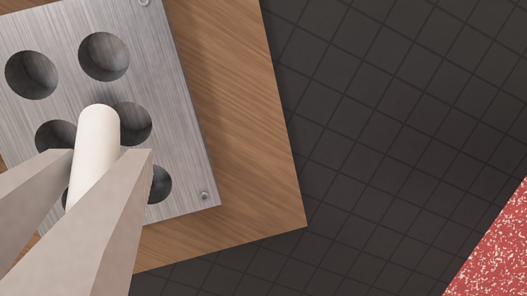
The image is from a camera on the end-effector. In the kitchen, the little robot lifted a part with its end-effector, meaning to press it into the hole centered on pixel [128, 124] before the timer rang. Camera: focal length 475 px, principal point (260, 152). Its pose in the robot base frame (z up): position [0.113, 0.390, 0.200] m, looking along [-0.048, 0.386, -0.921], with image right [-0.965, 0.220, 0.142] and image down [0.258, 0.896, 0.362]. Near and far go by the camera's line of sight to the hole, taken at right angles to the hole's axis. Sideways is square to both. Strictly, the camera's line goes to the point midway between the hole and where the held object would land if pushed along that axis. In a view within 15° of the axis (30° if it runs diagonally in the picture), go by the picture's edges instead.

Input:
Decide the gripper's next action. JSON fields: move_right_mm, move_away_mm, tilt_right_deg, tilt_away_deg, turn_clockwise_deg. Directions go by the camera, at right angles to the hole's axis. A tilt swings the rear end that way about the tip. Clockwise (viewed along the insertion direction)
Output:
{"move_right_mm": 8.9, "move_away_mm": -0.3, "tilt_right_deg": -10, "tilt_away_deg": -5, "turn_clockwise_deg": 0}

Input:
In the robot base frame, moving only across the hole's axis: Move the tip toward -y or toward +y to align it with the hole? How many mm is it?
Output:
5.7 mm +y

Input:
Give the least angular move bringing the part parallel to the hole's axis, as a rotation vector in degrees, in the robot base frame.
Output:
[11, 4, 0]

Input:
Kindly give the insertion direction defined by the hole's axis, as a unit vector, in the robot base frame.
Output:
[0.00, 0.00, -1.00]

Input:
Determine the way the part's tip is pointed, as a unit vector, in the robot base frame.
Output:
[0.07, -0.18, -0.98]

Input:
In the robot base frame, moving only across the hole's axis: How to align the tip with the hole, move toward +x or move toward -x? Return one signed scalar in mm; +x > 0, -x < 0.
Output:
-6.8
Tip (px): (99, 121)
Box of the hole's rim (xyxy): [103, 101, 152, 146]
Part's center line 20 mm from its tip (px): (97, 151)
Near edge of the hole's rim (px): (137, 104)
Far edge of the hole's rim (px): (118, 144)
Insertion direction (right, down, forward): [-0.14, -0.36, 0.92]
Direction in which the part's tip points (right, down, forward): [-0.25, -0.50, 0.83]
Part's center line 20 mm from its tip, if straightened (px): (88, 142)
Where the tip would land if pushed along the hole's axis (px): (103, 114)
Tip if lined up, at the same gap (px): (125, 131)
